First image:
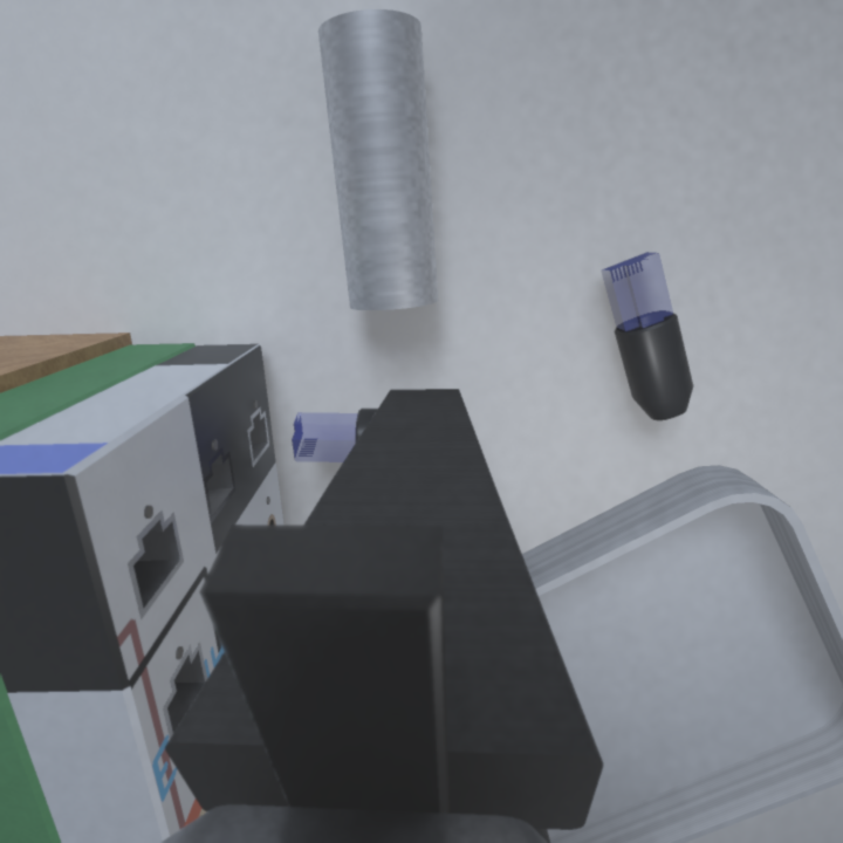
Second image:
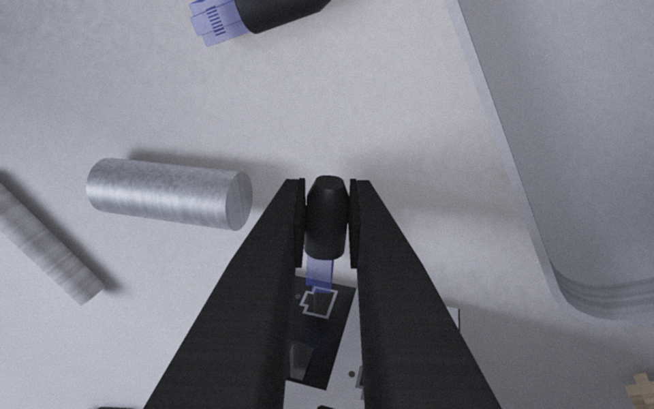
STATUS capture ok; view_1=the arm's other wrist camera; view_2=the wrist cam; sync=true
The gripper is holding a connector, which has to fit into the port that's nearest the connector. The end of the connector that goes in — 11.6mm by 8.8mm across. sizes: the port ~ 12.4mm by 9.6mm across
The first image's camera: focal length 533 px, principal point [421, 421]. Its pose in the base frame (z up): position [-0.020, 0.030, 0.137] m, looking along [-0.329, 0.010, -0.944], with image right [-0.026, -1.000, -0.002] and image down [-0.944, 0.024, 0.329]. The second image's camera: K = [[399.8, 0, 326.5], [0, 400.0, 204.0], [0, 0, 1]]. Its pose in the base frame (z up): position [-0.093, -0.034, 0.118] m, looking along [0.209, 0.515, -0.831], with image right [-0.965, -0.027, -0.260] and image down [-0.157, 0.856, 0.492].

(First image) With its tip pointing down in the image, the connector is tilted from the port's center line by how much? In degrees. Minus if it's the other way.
-2
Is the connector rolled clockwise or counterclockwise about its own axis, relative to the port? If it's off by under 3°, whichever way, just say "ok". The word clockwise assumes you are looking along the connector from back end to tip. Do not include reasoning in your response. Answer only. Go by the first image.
counterclockwise
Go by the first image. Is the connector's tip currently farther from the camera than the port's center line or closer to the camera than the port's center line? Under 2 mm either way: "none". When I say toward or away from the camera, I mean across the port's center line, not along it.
none
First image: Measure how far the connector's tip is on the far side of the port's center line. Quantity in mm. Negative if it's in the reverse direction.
0.3
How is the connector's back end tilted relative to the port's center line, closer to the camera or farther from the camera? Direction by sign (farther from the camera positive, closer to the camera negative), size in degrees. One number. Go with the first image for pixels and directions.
1
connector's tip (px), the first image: [297, 436]
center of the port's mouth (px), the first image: [259, 438]
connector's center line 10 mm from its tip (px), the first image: [338, 437]
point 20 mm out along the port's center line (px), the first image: [340, 436]
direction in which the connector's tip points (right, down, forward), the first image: [-1.00, -0.02, 0.00]
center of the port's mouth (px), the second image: [320, 301]
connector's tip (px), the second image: [321, 281]
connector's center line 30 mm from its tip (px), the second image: [327, 210]
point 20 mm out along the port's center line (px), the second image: [321, 258]
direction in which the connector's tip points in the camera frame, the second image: [-0.07, 0.85, 0.52]
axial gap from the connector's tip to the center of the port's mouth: 9.4 mm
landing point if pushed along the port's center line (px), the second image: [321, 301]
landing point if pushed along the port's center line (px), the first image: [259, 437]
